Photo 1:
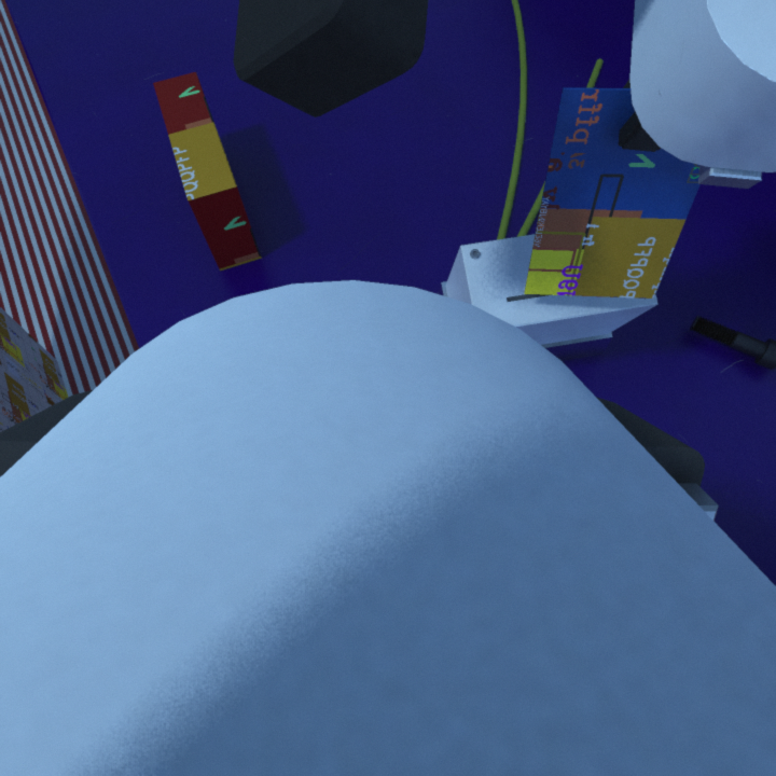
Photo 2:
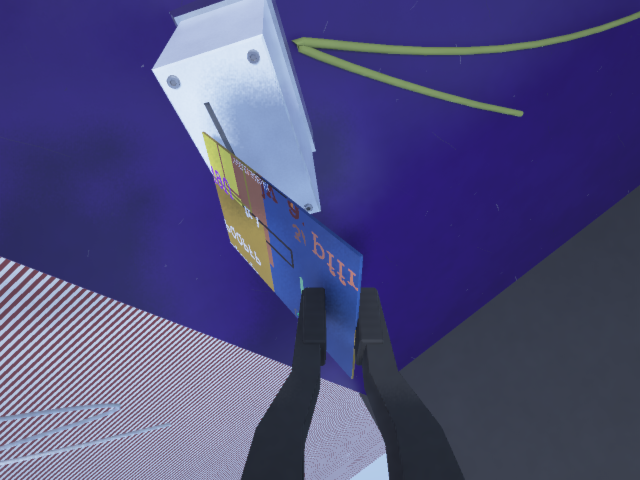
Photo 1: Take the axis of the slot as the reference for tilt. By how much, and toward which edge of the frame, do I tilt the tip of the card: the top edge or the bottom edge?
32° toward the top edge

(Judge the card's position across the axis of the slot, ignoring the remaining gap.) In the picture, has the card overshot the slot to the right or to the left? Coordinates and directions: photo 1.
It has overshot to the right.

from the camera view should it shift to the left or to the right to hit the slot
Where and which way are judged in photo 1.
to the left

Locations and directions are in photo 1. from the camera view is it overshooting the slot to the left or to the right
to the right

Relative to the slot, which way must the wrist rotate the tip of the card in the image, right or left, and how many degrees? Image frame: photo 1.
Left, 3 degrees

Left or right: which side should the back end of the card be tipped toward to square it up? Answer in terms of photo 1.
Right

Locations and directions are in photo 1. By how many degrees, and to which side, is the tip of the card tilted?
3° to the right

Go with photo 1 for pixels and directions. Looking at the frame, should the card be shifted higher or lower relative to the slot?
Higher

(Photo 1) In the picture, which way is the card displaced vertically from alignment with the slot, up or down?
Down

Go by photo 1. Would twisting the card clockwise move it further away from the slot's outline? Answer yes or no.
Yes

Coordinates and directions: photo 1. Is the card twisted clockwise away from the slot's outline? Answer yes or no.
Yes
